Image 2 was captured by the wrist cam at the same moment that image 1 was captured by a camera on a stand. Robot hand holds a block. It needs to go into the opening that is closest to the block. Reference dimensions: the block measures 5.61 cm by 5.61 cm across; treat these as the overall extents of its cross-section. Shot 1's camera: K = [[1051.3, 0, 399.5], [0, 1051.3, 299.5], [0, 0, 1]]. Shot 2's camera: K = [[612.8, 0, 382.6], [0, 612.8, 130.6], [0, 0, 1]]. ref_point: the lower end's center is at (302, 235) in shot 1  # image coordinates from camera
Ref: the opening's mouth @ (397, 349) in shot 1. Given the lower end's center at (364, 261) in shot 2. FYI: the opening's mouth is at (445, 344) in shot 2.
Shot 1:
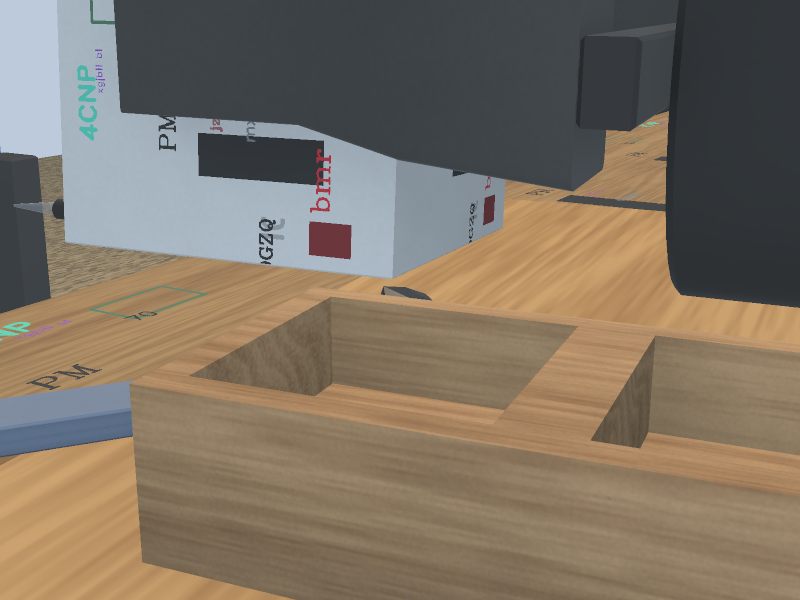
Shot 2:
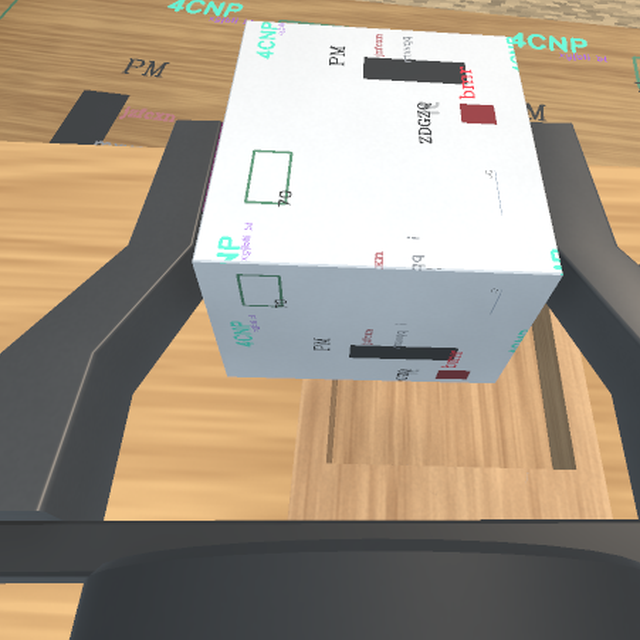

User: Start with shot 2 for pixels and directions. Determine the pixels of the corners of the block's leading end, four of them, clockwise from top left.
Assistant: (261, 163), (469, 173), (494, 383), (227, 377)
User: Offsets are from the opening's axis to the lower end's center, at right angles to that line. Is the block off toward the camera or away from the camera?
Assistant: away from the camera
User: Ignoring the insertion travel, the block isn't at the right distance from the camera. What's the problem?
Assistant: It's too far from the camera.
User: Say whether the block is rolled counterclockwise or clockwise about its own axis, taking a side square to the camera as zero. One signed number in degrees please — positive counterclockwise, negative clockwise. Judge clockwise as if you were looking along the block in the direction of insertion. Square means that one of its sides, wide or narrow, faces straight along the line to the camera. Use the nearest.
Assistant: 5
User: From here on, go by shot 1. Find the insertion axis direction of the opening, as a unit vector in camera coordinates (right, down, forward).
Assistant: [0.00, 0.96, 0.27]
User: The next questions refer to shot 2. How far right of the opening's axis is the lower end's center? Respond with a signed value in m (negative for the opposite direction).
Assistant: -0.0220
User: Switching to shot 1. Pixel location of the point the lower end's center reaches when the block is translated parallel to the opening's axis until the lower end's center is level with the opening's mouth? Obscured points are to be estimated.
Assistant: (306, 377)
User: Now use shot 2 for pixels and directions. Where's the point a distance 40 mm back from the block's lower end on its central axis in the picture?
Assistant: (377, 157)
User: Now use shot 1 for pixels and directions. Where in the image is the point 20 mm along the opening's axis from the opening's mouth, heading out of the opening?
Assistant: (397, 249)
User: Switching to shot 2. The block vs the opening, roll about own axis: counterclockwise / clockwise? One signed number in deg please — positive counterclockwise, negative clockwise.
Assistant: 1
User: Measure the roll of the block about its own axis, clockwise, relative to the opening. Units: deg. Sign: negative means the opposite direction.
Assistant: -1
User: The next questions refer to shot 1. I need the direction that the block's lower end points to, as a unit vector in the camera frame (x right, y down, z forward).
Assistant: [-0.03, 0.98, 0.22]
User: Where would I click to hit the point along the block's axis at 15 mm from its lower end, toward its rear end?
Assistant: (304, 148)
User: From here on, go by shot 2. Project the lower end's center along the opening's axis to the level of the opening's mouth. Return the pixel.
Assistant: (365, 310)
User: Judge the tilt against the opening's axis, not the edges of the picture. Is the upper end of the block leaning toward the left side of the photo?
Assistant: No
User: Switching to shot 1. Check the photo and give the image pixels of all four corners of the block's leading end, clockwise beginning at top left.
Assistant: (65, 243), (242, 205), (502, 228), (392, 279)
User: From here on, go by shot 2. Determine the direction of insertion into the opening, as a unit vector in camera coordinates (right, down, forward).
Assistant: [-0.01, 0.66, 0.75]
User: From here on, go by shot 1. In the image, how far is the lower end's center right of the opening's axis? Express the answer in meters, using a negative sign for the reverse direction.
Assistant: -0.0172
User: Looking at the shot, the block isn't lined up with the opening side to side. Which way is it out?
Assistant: Left
